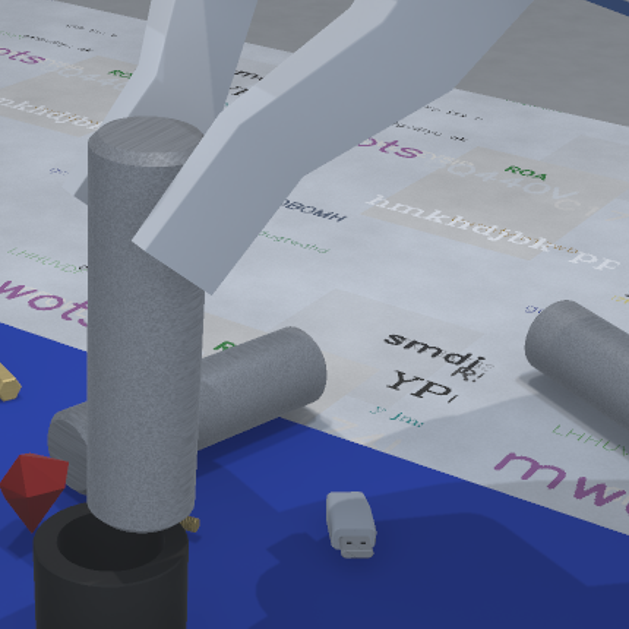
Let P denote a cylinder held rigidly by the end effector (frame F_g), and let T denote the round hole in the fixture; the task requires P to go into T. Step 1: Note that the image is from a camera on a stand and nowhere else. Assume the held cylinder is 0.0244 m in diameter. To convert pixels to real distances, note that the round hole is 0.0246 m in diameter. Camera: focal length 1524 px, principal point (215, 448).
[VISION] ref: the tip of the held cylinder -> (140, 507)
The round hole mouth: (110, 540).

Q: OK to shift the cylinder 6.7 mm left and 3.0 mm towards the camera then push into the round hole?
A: Yes. It's already straight, so go ahead.
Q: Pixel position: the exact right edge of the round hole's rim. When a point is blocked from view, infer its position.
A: (165, 540)
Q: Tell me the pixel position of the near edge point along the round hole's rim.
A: (110, 571)
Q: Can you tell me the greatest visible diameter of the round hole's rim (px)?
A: 108 px
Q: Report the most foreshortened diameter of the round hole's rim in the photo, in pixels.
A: 60 px
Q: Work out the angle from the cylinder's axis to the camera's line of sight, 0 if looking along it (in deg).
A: 55.9°
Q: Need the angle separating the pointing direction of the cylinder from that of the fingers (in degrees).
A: 39.3°
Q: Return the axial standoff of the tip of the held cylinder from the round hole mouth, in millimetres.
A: 7.0 mm
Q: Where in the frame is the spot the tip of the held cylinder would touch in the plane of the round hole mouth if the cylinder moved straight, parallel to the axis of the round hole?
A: (140, 532)
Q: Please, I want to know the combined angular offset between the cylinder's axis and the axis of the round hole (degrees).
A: 1.8°
